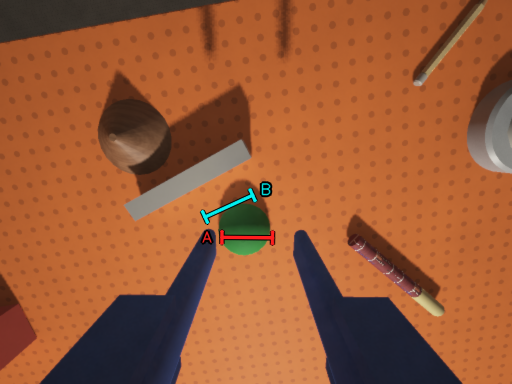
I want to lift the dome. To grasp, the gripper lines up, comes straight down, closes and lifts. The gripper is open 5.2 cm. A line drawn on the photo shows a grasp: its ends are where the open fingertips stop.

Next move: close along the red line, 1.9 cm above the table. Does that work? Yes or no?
No
